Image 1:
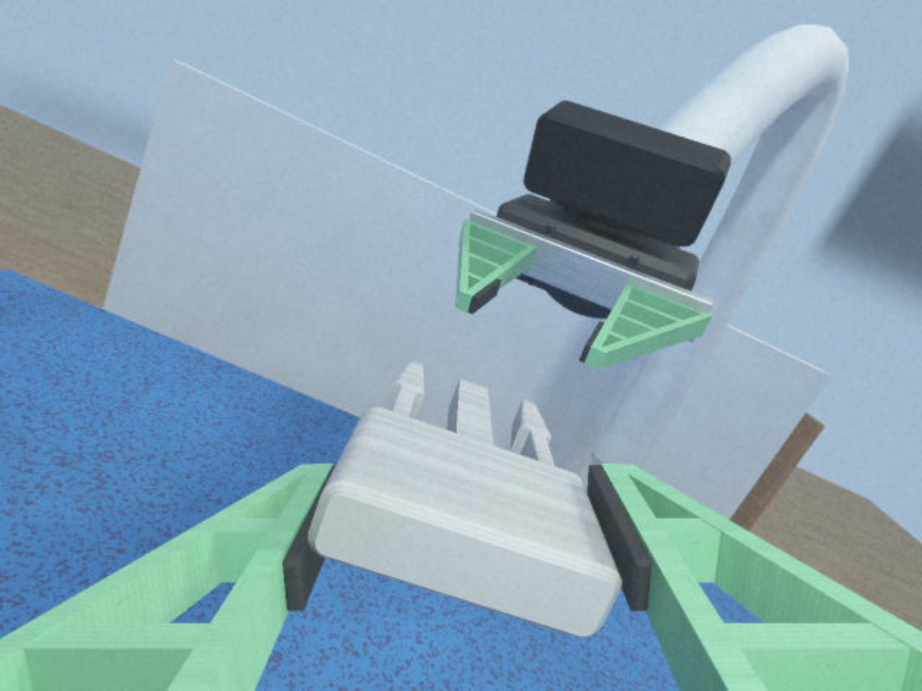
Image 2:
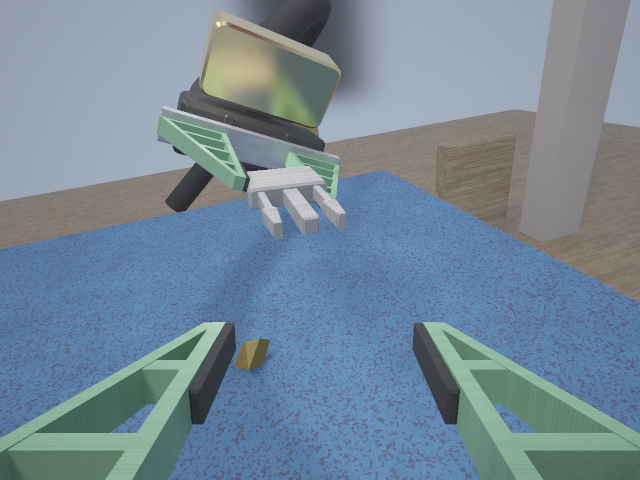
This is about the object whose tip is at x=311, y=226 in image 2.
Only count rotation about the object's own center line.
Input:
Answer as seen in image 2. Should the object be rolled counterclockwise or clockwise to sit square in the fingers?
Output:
clockwise

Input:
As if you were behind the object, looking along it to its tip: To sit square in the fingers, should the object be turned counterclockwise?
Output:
yes

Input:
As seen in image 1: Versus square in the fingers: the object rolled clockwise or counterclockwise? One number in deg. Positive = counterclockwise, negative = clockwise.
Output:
-20

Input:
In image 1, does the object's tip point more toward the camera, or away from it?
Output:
away
